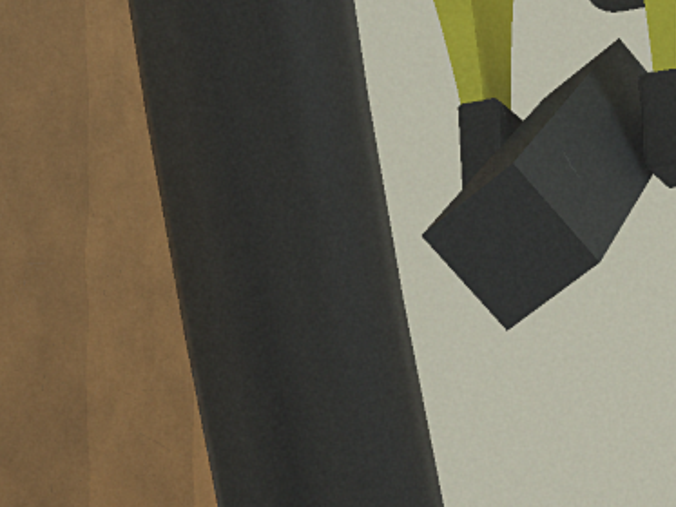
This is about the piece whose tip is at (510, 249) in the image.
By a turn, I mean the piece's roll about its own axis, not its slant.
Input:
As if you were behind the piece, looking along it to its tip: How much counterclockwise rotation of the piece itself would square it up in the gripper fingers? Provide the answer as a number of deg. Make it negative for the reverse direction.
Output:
27.9
